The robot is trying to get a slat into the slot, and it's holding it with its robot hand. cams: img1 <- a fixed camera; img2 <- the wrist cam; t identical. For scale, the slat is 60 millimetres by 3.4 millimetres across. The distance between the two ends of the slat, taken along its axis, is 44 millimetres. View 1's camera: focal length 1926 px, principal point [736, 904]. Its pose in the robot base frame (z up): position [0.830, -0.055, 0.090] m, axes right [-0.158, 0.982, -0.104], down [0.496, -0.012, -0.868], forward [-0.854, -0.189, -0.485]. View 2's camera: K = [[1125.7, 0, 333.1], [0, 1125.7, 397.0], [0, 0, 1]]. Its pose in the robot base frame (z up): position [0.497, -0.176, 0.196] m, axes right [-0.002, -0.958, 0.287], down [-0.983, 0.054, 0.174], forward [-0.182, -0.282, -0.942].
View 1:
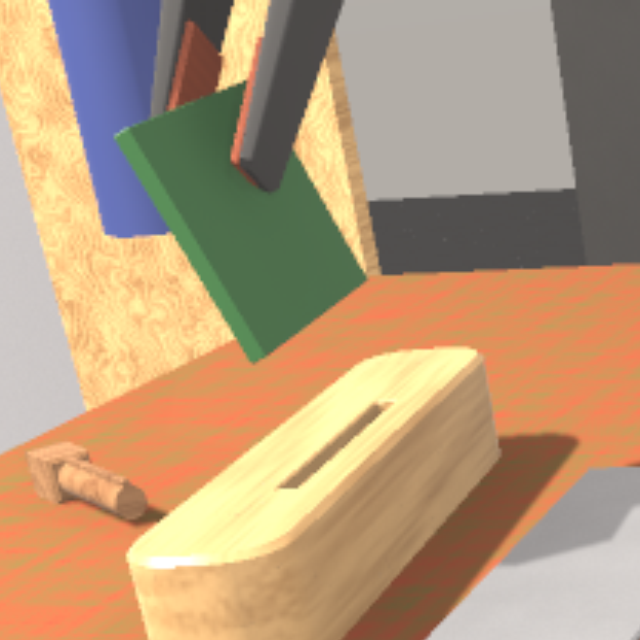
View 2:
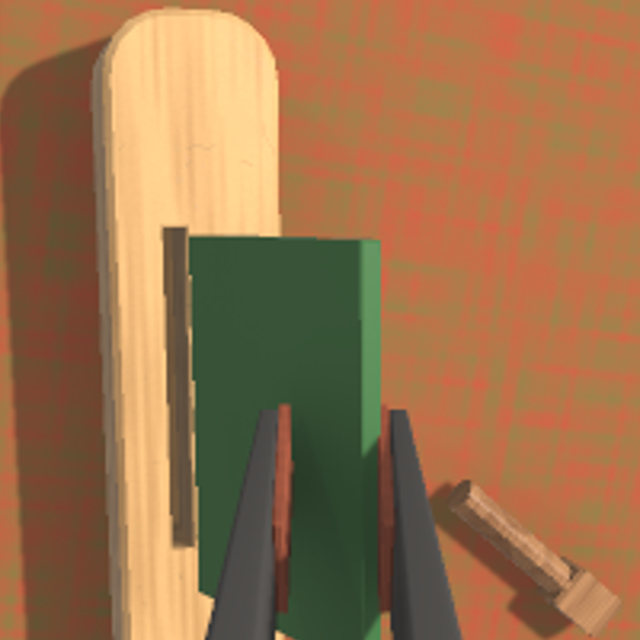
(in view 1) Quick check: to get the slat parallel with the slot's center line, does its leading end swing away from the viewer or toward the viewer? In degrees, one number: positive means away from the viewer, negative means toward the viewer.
8
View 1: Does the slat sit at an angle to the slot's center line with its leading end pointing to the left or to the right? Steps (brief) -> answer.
Leading end at [314, 319]
30 mm back along its center line: [229, 175]
If it were straight, that would be at [280, 159]
The difference has a component of 54.1 px to the left
At about 5.31 px/mm, that's 54.1 / 5.31 = 10.2 mm
Its tail end leans asin(10.2 / 30) = 20° that way, so its leading end points to the right
=> right
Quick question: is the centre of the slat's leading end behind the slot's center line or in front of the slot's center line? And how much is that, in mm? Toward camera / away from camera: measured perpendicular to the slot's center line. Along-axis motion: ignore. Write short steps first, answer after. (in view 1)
View 1: leading end at [314, 319], slot at [339, 441]
View 2: leading end at [202, 416], slot at [178, 392]
Let g be the gap along the axis, d the offset away from view 1's camera, and s the offset to the right in view 1
s ≈ -0.1 mm
In view 1 it looks 23.6 mm out along the axis: 0.97 g + 0.24 d = 23.6
In view 2 it looks 5.6 mm out along the axis: 0.23 g + 0.93 d - 0.3 s = 5.6
Solving: g = 24.3 mm, d = 0.0 mm
=> 0.0 mm
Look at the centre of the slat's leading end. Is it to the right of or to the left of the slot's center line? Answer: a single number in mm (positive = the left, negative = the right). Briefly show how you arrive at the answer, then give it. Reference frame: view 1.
Leading end at [314, 319], slot at [339, 441]
Gap along the axis ≈ 24.4 mm
Pushed straight in, it lands at [339, 441]
Its miss has a component of 0.5 px to the left
Scale that way ≈ 4.96 px/mm
Offset = 0.5 / 4.96 = 0.1 mm
=> 0.1
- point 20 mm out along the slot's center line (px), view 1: [319, 342]
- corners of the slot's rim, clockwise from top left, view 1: [276, 488], [377, 400], [395, 399], [296, 487]
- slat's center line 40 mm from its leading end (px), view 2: [352, 457]
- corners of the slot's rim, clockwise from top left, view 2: [162, 228], [185, 227], [193, 548], [171, 550]
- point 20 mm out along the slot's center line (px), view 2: [197, 412]
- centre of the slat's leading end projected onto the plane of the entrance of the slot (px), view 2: [178, 392]
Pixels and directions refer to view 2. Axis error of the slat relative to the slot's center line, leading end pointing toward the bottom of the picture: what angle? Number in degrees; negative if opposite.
1
